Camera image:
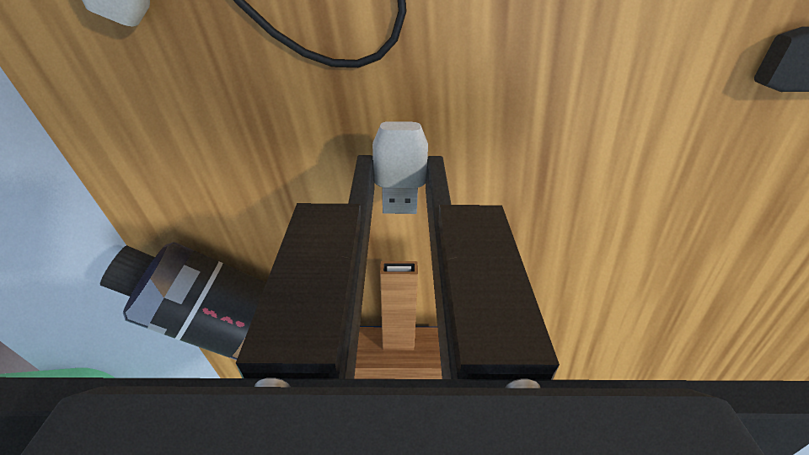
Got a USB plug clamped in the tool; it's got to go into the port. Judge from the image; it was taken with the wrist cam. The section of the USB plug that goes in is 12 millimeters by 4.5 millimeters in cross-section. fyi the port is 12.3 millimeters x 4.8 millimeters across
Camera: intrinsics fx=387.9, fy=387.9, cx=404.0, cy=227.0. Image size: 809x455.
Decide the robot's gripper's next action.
It's lined up and straight, so guide it straight in.

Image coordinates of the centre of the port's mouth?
(399, 267)

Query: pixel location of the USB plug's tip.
(399, 210)

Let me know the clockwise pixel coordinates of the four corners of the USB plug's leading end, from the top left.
(383, 206), (416, 207), (416, 214), (382, 214)

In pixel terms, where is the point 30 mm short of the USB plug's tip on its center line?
(400, 130)

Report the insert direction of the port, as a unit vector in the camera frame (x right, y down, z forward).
[-0.01, 0.79, 0.61]

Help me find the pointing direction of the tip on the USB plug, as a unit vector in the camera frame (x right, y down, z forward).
[-0.02, 0.79, 0.61]

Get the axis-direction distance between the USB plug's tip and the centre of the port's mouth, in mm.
27.7 mm

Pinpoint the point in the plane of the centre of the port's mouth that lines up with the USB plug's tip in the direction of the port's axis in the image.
(399, 267)

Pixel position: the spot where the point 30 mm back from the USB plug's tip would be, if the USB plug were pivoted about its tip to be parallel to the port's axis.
(400, 130)

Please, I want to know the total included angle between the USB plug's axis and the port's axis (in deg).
0°
